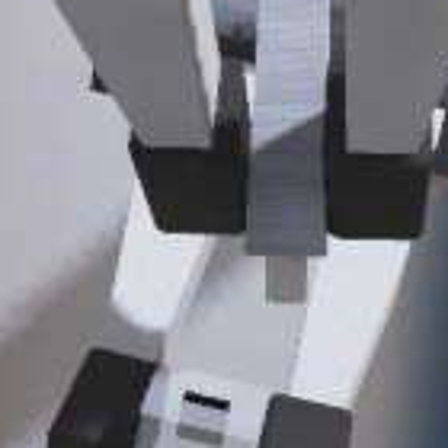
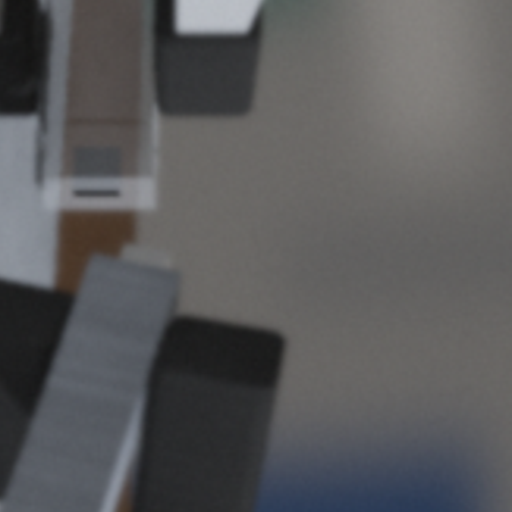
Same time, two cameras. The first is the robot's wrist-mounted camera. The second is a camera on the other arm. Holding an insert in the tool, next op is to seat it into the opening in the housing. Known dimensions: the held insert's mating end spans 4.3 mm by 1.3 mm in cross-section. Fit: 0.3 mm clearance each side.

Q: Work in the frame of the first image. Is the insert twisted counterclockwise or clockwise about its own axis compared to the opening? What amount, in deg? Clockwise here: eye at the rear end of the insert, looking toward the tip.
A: Hard to tell from this view: somewhere between 28 degrees clockwise and 2 degrees counterclockwise. I'd look again from closer, or from another side.

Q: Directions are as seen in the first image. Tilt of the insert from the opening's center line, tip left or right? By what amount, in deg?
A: Right, 11 degrees

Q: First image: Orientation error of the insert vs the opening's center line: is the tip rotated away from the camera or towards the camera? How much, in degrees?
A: Towards, 29 degrees

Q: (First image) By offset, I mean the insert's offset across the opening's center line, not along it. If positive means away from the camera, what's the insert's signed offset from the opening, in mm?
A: +7.8 mm

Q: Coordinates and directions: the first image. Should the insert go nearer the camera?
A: Yes

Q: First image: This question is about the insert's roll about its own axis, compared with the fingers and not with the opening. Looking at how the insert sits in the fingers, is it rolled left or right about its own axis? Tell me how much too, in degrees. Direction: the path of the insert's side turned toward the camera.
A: Unclear from this view: somewhere between 11 degrees left and 19 degrees right. I'd look again from closer, or from another side.
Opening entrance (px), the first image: (206, 401)
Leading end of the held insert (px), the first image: (285, 303)
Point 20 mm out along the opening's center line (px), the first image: (239, 238)
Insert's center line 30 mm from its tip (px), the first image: (294, 24)
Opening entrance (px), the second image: (96, 193)
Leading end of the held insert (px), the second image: (147, 252)
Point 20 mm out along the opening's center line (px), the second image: (91, 379)
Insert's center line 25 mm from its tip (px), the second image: (76, 458)
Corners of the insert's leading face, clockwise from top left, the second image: (125, 243), (170, 252), (169, 261), (124, 252)
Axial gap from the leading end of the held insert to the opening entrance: 9.1 mm
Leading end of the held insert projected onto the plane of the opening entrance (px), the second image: (148, 164)
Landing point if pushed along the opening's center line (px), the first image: (270, 370)

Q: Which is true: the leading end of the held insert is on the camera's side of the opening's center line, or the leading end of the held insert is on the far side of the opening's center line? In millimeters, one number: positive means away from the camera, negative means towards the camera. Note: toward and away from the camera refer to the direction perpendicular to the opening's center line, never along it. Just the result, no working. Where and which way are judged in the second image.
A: -8.3

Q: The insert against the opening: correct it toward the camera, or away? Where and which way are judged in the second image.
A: away
